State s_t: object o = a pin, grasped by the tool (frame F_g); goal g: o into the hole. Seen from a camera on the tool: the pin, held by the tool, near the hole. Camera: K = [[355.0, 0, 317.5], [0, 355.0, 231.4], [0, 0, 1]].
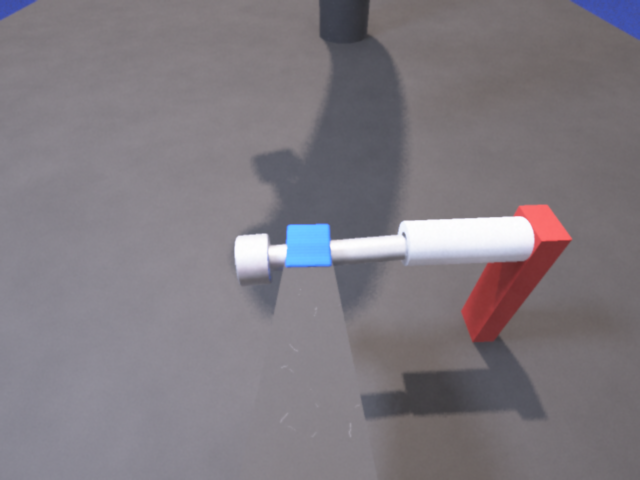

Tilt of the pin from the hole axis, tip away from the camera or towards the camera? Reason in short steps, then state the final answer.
If it were straight, the pin would be seen about 75° from end-on
It's seen about 72° from end-on
Its back end leans 75 - 72 = 3° towards the camera, so its tip points away from the camera
Answer: away
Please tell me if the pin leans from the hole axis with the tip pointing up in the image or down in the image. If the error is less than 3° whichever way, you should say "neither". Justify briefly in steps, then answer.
Tip at [405, 247]
50 mm back along its center line: [293, 256]
If it were straight, that would be at [293, 251]
The difference has a component of 4.8 px down in the image
At about 2.28 px/mm, that's 4.8 / 2.28 = 2.1 mm
Its back end leans asin(2.1 / 50) = 2° that way, so its tip points up in the image
Answer: neither
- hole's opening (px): [404, 243]
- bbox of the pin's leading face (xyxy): [402, 238, 408, 255]
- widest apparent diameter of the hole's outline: 25 px
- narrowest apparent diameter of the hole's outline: 7 px
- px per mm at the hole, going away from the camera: 0.6
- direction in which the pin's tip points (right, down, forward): [0.99, -0.08, 0.07]
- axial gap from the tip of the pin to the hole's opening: 0.4 mm
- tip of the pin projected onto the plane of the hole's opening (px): [406, 247]
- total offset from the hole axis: 3.6 mm
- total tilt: 3°
